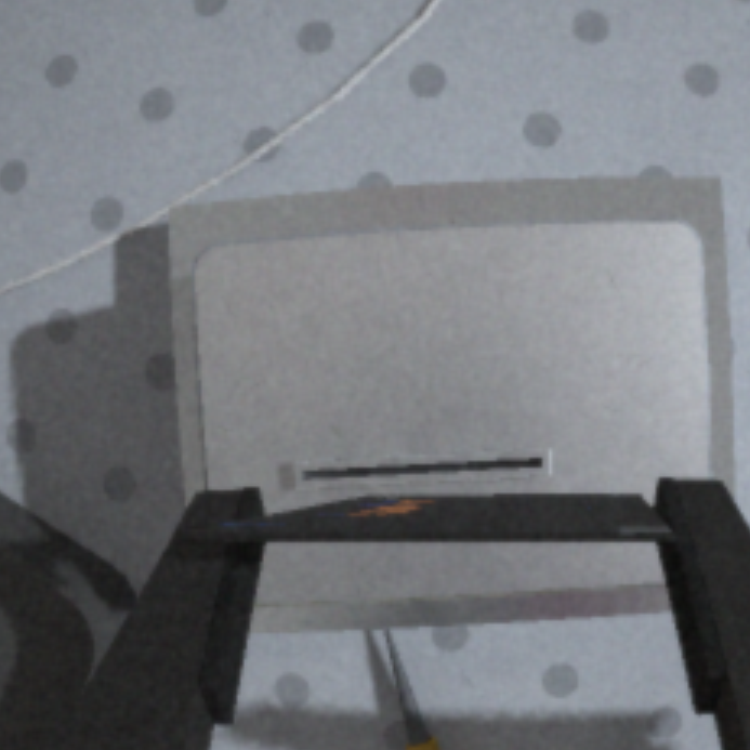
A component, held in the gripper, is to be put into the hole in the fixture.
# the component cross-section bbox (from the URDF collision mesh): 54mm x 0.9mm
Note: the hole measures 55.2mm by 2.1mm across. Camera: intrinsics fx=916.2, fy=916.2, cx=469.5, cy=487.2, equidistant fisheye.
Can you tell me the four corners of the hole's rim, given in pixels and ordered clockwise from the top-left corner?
x=302, y=470, x=540, y=457, x=540, y=467, x=303, y=480
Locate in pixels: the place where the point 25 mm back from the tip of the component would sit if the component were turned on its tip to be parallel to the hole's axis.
x=508, y=516
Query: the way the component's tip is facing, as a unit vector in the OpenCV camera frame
[0.14, -0.04, 0.99]
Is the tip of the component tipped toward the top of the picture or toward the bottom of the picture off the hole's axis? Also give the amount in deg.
5 degrees down
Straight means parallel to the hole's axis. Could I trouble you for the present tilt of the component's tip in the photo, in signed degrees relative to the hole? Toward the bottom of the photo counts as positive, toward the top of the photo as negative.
+5°
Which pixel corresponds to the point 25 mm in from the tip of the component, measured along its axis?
x=485, y=503
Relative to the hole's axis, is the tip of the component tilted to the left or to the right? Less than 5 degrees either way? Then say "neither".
Right
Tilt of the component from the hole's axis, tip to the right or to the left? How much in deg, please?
9 degrees right
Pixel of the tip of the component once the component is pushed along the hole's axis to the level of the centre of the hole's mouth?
x=496, y=478
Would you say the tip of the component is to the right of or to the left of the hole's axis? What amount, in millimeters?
17.1 mm right
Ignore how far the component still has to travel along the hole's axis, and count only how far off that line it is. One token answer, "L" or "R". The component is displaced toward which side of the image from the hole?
R
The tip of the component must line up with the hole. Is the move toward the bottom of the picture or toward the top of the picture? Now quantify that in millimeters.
2.2 mm up
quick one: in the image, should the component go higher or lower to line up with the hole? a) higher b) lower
a
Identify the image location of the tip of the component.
x=501, y=496
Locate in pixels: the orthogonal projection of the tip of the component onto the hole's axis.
x=414, y=485
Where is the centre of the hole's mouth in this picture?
x=420, y=468
